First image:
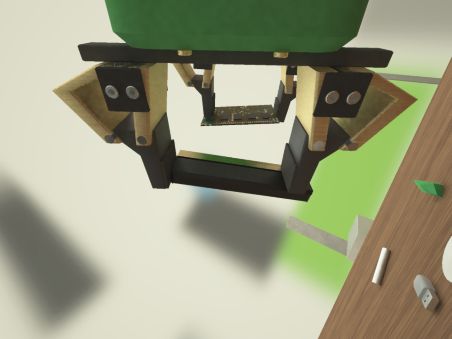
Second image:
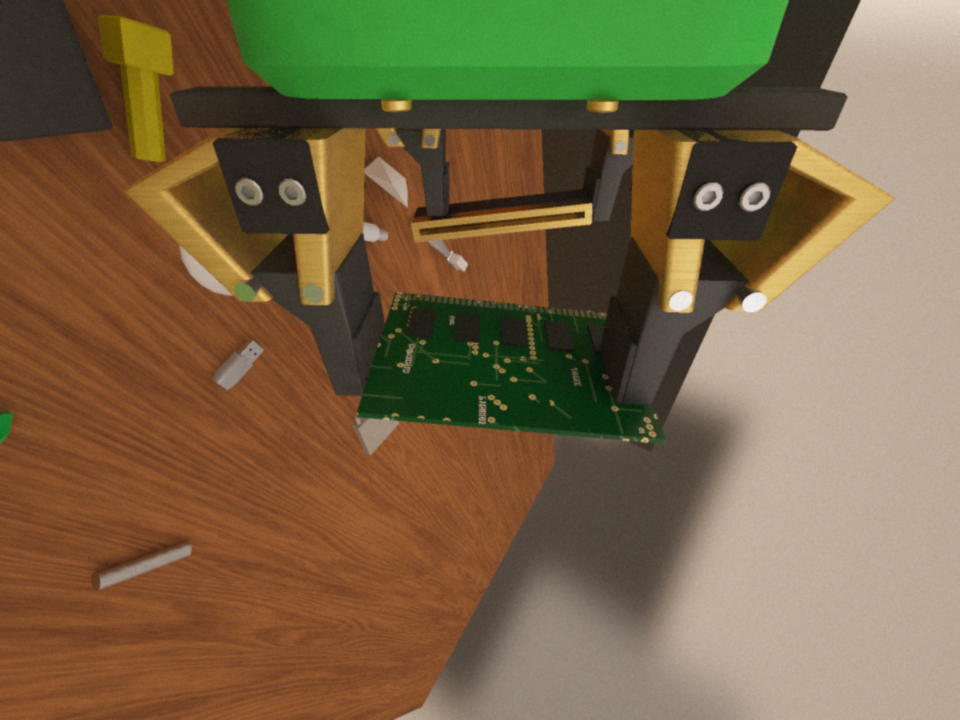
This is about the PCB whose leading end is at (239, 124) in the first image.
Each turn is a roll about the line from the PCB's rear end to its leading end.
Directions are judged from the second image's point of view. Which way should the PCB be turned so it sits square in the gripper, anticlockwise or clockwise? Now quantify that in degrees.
6° anticlockwise

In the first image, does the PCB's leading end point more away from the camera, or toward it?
toward

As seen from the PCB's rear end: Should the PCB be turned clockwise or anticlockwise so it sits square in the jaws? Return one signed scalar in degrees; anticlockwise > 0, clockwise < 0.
6

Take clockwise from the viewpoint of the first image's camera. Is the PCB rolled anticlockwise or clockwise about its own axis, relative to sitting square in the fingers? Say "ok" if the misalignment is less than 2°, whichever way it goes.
anticlockwise
